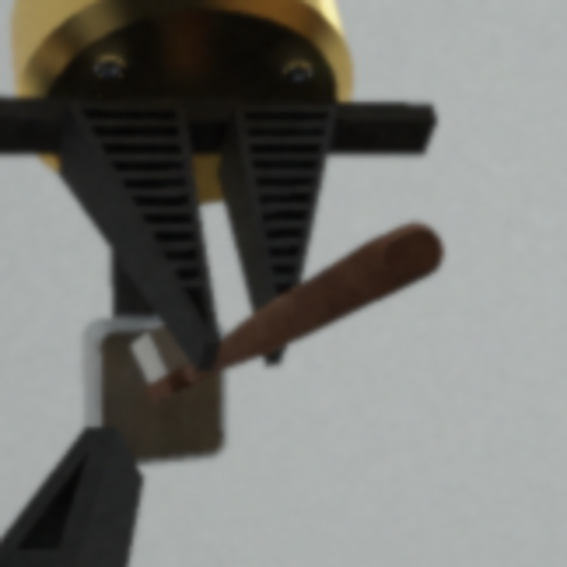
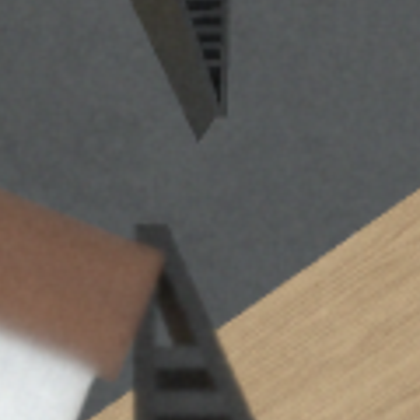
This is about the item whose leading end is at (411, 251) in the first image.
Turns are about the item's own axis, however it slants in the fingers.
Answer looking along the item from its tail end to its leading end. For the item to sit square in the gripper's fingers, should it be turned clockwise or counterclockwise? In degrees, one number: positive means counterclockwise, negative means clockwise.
21.4
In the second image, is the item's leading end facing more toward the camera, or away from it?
Away
